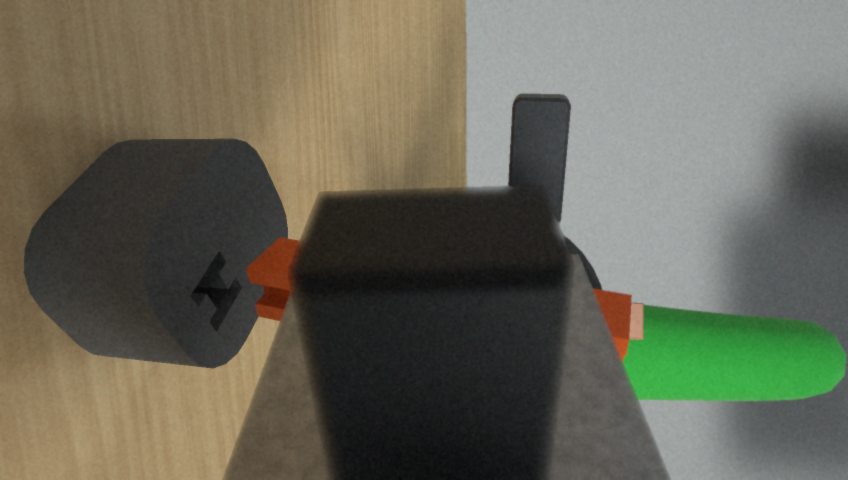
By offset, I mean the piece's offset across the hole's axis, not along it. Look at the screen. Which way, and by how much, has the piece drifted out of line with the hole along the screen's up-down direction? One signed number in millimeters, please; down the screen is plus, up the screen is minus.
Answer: -3 mm

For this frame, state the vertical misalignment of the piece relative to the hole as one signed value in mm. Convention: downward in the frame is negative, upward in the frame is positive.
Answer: +3 mm

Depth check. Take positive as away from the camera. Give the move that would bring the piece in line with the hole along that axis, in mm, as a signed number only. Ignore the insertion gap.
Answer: -1

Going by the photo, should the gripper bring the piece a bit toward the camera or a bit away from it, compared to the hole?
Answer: A bit toward the camera, 1 mm.

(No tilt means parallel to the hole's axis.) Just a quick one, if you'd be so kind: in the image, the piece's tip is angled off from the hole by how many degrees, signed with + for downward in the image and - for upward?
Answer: -6°

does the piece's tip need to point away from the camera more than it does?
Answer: no

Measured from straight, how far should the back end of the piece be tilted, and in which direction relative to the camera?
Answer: 2°, away from the camera

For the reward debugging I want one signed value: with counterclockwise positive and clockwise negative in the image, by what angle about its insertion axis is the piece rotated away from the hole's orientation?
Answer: -15°

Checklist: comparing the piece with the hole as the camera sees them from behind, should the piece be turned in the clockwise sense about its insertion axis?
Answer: No
